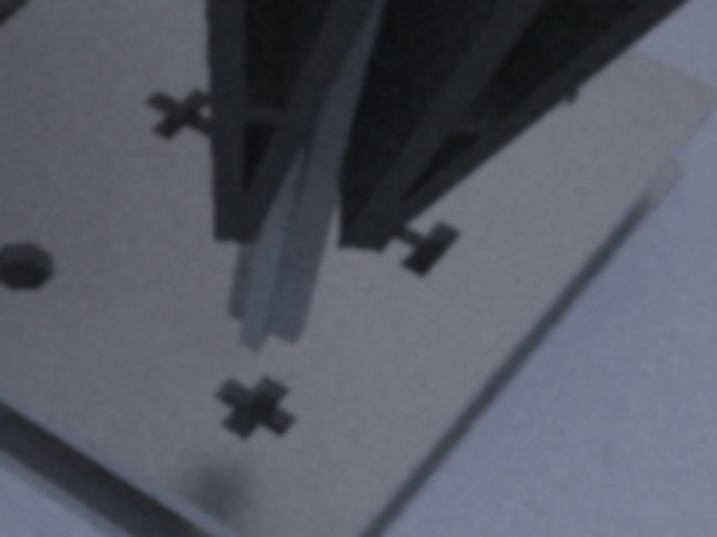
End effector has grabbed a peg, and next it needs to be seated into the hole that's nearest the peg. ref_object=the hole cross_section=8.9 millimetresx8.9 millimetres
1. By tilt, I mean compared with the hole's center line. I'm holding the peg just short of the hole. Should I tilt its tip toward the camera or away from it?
Toward the camera.
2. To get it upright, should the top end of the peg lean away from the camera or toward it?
away
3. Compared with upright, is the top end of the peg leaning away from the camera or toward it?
toward
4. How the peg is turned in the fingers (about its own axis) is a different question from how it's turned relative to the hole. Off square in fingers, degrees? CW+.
+27°
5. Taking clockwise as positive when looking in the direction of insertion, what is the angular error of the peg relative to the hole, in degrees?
-8°
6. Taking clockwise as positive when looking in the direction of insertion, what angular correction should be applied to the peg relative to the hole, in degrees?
8°
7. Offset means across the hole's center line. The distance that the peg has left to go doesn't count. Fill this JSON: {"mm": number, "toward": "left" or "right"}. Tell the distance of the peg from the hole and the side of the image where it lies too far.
{"mm": 1.3, "toward": "left"}
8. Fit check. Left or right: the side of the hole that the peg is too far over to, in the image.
Left
